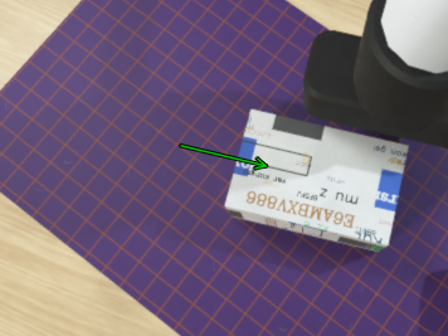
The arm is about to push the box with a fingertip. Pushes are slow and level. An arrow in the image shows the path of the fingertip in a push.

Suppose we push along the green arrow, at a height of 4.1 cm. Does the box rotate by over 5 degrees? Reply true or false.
false
